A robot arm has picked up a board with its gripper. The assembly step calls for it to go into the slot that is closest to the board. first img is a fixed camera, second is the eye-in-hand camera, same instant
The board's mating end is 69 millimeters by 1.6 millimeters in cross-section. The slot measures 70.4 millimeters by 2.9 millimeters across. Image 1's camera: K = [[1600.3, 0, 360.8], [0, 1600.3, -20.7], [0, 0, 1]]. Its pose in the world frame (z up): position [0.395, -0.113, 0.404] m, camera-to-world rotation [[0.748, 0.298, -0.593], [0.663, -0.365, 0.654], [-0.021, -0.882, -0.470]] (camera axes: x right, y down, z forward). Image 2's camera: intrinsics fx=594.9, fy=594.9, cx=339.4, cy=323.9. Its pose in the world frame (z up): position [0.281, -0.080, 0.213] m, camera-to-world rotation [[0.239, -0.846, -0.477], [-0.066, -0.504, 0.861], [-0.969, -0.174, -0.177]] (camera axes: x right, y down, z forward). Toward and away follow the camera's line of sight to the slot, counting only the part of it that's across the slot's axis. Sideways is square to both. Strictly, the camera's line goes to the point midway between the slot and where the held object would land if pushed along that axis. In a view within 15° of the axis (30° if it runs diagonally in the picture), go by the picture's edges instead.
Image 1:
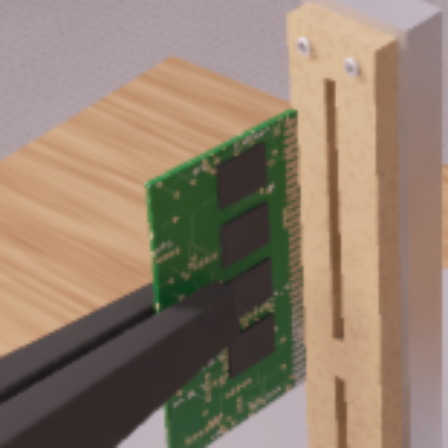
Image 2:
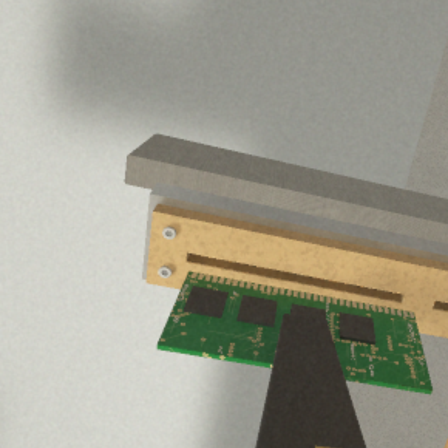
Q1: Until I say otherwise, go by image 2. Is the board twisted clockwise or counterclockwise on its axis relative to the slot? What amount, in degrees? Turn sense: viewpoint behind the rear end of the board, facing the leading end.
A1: counterclockwise, 1.5 degrees
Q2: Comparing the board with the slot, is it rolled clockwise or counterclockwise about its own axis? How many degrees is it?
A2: counterclockwise, 1.5 degrees
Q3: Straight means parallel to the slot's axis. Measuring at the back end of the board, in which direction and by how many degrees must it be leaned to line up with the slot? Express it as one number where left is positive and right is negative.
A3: -2.7°
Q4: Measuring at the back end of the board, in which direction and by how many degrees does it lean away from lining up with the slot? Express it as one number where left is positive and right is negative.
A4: +2.7°
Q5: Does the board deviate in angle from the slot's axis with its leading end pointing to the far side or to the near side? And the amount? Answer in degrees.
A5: near side, 1.8 degrees
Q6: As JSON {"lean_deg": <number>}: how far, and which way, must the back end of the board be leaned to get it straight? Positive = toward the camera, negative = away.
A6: {"lean_deg": 1.8}
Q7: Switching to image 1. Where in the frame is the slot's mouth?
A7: [334, 217]
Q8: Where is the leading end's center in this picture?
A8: [300, 248]
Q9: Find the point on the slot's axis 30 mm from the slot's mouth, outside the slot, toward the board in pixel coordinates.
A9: [235, 284]
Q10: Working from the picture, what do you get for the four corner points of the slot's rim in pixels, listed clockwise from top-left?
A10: [323, 78], [334, 82], [343, 344], [333, 339]
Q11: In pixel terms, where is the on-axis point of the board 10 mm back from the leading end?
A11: [266, 269]
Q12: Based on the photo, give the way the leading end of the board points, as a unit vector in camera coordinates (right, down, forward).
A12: [0.69, -0.32, 0.65]
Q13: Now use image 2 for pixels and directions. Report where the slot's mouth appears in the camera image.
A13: [299, 278]
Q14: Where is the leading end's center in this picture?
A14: [303, 294]
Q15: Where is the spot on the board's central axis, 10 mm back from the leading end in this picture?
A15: [302, 310]
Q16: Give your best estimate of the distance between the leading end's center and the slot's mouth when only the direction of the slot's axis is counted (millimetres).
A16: 12 mm
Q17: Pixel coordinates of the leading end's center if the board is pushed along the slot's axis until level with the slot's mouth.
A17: [303, 277]
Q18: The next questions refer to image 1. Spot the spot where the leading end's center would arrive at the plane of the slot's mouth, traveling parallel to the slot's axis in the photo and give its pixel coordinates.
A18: [337, 223]
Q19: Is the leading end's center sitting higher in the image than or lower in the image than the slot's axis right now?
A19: lower
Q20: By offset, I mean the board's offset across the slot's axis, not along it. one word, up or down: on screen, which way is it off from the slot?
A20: down
